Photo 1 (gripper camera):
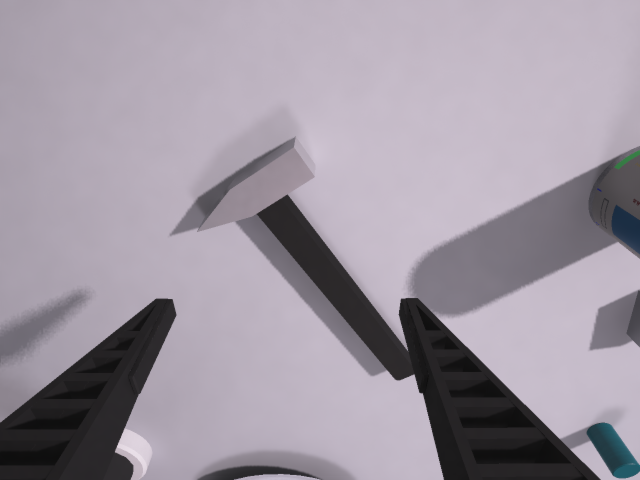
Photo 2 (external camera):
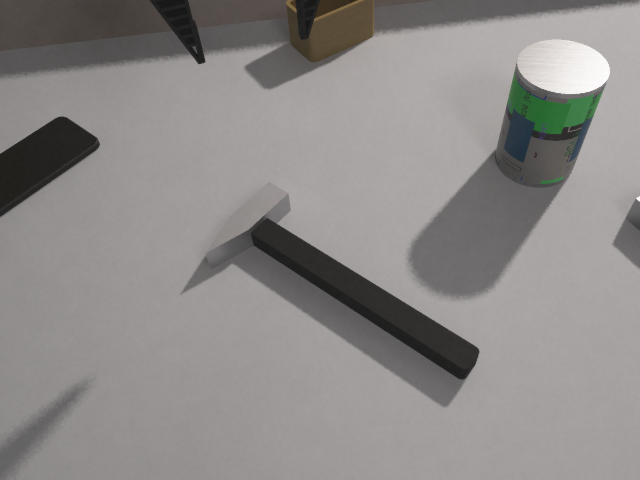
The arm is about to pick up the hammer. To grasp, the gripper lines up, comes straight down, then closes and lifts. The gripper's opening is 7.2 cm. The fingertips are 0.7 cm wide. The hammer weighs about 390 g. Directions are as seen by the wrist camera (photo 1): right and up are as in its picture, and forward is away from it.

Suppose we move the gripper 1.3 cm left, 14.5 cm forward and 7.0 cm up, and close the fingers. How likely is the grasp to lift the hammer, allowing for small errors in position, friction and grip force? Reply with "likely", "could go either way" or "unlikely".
could go either way

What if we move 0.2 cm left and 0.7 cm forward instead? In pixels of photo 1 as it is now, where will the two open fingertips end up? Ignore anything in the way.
(177, 303) and (390, 302)

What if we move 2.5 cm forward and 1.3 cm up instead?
(199, 262) and (386, 262)

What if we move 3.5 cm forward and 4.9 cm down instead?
(206, 412) and (382, 411)

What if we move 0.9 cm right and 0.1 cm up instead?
(203, 304) and (428, 304)
